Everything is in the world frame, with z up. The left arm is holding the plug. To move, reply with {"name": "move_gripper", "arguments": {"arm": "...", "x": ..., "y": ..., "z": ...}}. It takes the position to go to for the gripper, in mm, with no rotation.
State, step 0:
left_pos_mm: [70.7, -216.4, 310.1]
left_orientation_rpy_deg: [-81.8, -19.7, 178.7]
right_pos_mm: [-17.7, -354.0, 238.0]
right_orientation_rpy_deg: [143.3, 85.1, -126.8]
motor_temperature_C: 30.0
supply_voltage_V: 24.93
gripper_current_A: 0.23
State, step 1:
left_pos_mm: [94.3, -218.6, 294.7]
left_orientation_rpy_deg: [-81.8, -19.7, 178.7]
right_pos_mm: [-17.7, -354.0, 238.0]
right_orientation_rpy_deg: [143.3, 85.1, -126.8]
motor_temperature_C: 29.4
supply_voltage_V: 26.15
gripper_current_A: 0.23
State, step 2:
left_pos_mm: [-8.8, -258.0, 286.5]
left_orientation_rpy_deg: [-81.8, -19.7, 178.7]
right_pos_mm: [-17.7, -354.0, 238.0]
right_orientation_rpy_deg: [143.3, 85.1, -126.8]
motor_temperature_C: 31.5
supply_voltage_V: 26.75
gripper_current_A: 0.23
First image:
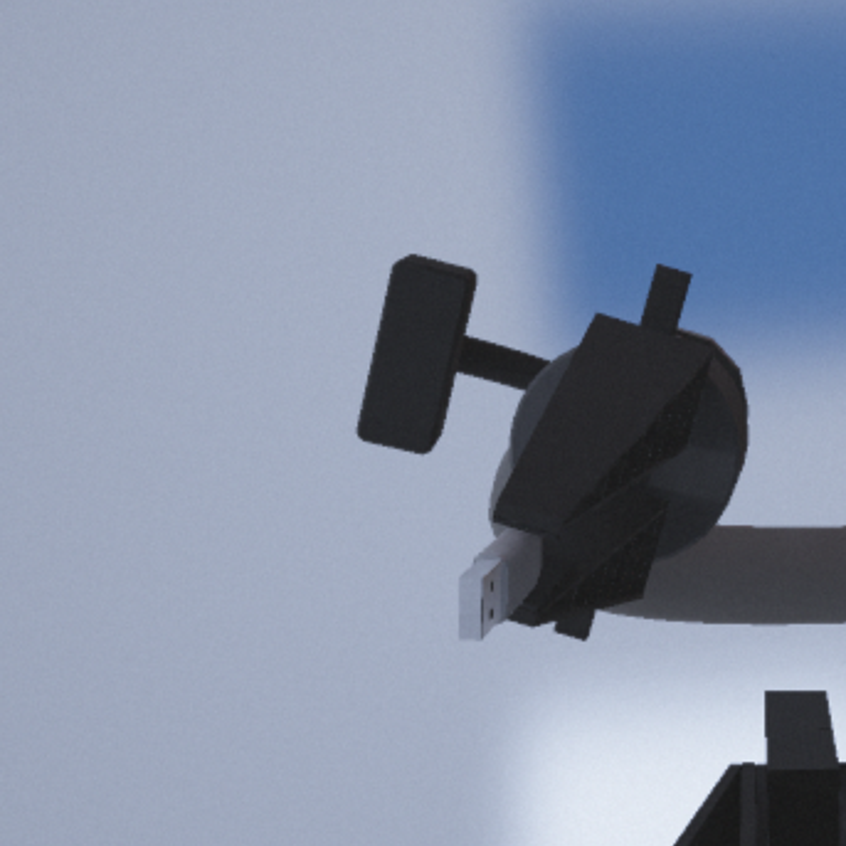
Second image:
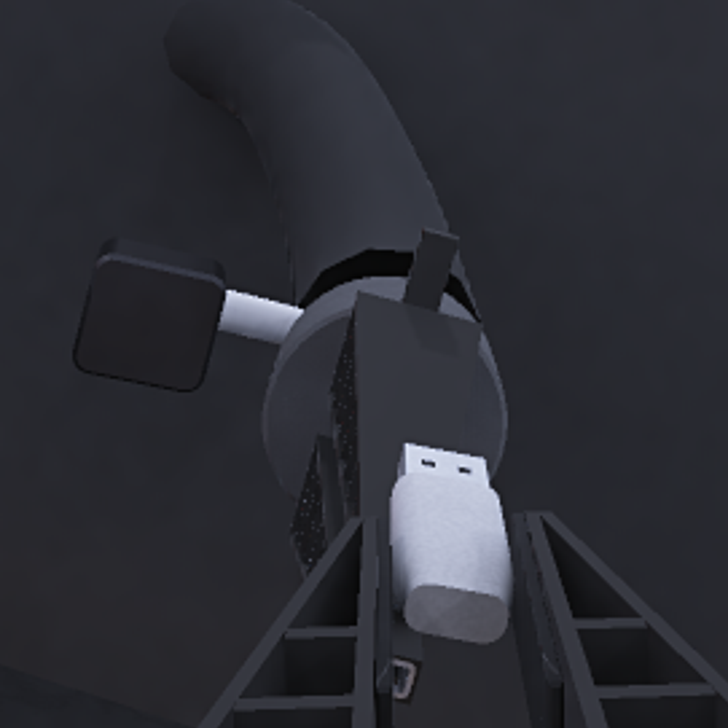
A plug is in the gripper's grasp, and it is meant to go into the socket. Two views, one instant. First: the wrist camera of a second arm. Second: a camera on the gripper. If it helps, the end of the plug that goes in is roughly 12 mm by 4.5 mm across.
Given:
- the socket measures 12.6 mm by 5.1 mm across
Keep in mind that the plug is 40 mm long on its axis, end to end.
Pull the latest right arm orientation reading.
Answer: [143.3, 85.1, -126.8]
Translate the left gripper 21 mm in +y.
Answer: {"name": "move_gripper", "arguments": {"arm": "left", "x": -8.8, "y": -237.0, "z": 286.5}}
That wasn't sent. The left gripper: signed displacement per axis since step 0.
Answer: [-79.5, -41.6, -23.6]
